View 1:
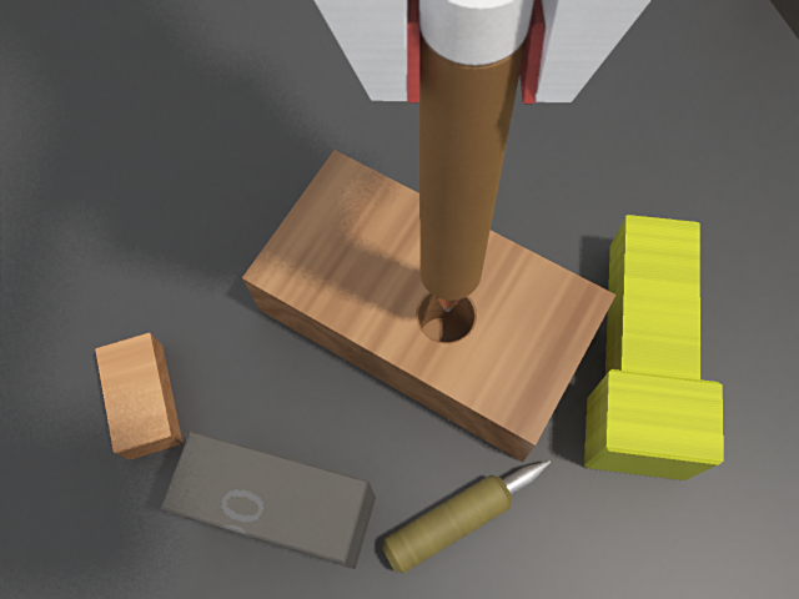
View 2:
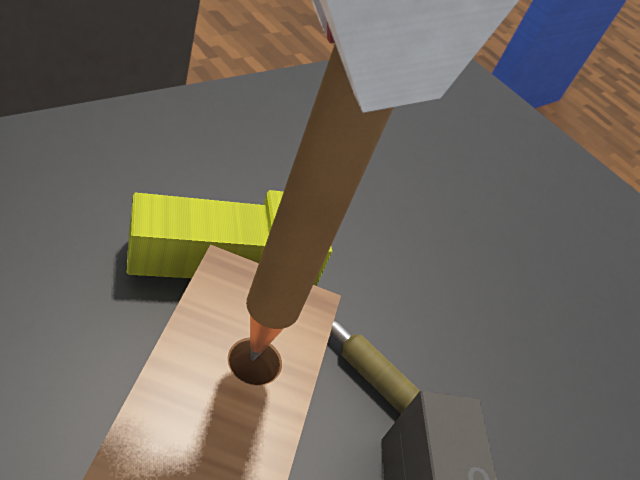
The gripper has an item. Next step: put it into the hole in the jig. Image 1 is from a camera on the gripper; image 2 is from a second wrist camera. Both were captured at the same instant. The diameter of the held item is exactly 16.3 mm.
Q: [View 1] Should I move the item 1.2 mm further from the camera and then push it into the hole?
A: Not yet. That move goes the wrong way. Shift the item 1.2 mm nearer to the camera. Then guide it straight in.
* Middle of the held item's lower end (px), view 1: x=447, y=309
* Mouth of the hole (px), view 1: x=446, y=314
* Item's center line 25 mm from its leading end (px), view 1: x=450, y=277
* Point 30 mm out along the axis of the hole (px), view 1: x=450, y=275
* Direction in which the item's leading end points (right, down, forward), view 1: [0.02, 0.37, 0.93]
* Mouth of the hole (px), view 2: x=255, y=360
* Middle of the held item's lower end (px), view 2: x=252, y=358
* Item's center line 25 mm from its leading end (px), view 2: x=270, y=313
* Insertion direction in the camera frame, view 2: [-0.29, 0.67, 0.68]
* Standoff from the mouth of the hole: 1.4 mm
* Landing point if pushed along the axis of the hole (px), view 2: x=251, y=360
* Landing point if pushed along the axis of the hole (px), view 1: x=447, y=311

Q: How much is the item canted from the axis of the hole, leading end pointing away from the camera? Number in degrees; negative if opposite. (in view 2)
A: 0.0

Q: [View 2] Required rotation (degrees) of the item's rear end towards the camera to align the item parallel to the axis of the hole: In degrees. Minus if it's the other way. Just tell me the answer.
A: 0.0
